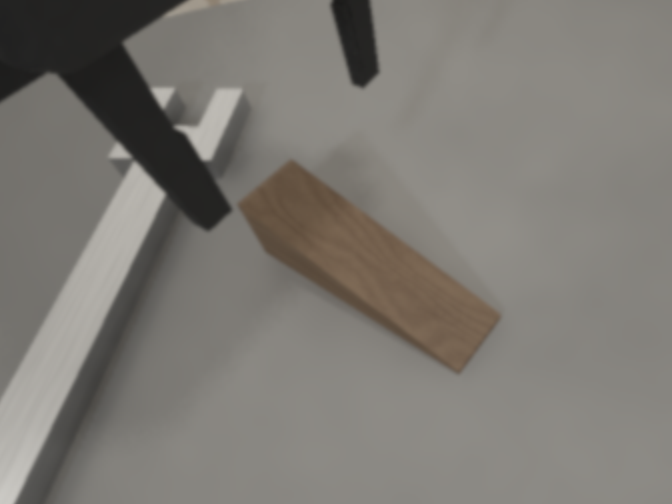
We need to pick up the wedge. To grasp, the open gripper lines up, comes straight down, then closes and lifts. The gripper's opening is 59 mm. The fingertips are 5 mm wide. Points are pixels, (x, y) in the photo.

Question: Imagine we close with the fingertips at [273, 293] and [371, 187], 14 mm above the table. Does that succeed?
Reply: Yes.
